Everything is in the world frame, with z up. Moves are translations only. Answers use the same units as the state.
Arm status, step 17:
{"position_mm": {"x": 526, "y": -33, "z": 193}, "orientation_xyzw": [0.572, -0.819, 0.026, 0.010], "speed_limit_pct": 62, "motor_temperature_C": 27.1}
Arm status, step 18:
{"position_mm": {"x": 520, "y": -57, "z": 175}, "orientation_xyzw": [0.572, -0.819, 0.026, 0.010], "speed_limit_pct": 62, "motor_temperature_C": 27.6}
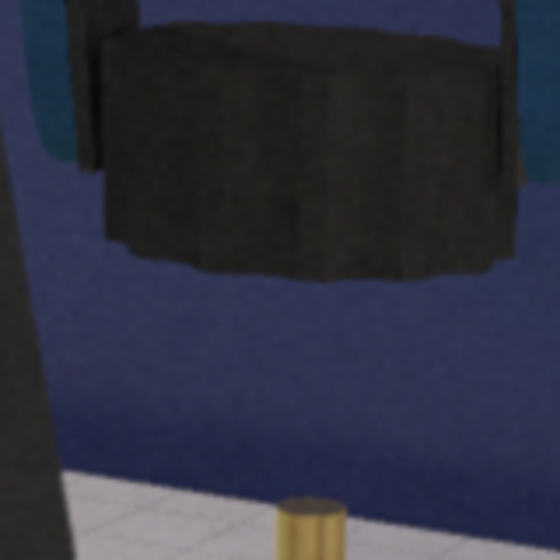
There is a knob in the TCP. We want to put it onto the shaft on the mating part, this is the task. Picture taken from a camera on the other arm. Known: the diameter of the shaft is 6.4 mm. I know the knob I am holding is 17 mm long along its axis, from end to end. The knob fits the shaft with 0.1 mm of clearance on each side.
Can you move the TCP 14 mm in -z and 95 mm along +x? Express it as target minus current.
{"x": 95, "y": 0, "z": -14}

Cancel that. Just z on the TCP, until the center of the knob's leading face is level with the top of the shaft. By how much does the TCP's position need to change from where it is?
{"x": 0, "y": 0, "z": -23}
